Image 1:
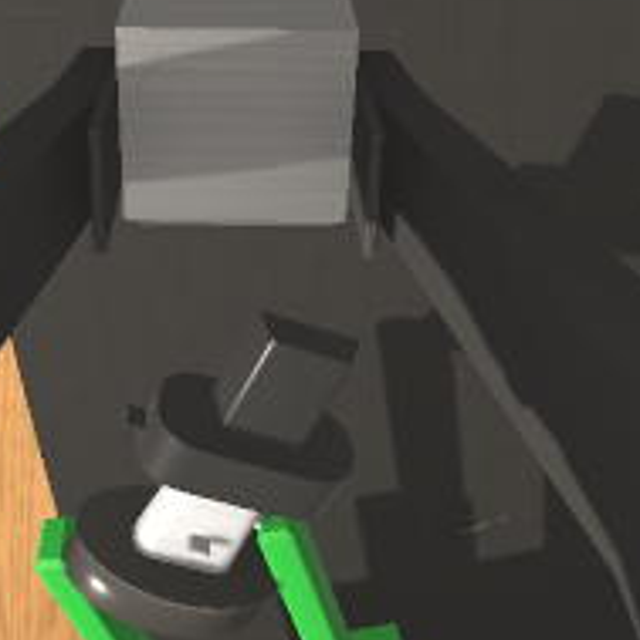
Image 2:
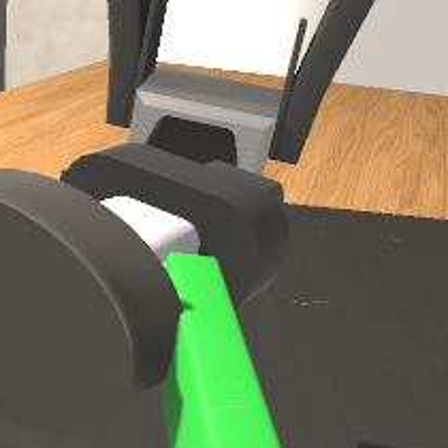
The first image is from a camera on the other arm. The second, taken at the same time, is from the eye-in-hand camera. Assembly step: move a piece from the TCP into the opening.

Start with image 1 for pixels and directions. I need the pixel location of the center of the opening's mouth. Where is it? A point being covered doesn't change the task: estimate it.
(229, 201)

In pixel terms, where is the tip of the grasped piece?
(312, 339)

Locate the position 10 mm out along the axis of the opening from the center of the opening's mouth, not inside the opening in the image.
(229, 253)

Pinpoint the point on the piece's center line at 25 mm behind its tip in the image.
(254, 433)

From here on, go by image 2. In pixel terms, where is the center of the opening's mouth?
(193, 143)

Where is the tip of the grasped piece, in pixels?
(245, 188)

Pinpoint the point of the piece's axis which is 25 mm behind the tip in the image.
(181, 218)

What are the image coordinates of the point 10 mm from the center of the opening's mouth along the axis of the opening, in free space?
(186, 155)

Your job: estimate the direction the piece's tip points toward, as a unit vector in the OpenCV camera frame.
[0.57, -0.27, 0.78]

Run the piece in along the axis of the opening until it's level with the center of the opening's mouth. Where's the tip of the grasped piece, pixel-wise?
(255, 150)

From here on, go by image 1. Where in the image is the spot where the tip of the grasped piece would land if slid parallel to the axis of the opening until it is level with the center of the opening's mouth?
(320, 206)

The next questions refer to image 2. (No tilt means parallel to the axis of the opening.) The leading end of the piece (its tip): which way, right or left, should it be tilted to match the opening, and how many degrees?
Left, 21.6°

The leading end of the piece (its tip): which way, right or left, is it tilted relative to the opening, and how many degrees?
Right, 21.6°

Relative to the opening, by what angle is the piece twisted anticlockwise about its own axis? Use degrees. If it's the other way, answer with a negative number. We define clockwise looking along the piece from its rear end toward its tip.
0.0

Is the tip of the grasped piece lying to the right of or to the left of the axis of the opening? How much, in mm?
13.6 mm right

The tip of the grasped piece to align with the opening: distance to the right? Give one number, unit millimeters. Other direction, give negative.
-13.6
